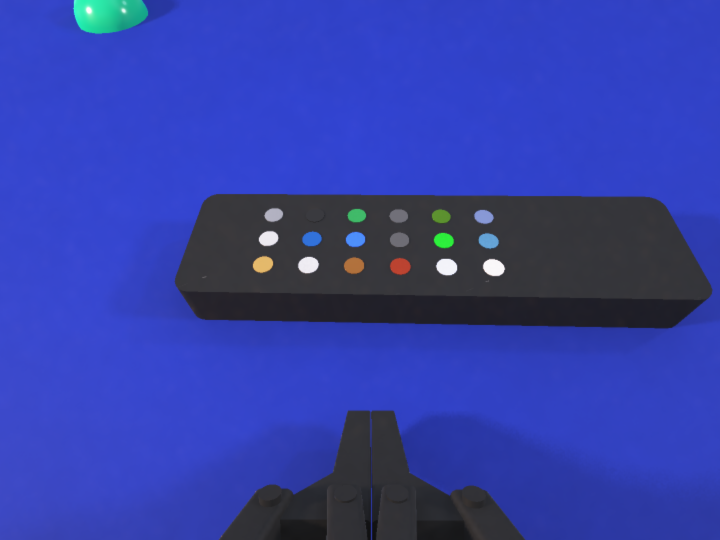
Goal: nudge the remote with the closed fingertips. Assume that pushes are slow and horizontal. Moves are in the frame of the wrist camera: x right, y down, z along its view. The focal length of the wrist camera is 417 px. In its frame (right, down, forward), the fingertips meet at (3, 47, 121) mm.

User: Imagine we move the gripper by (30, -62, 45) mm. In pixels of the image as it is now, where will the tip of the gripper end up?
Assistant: (442, 232)

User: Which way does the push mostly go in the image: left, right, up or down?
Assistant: up

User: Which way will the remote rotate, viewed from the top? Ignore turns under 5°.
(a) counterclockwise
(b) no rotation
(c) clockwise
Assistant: b

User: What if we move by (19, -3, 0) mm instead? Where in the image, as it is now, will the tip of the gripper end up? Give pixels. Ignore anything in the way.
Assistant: (434, 423)
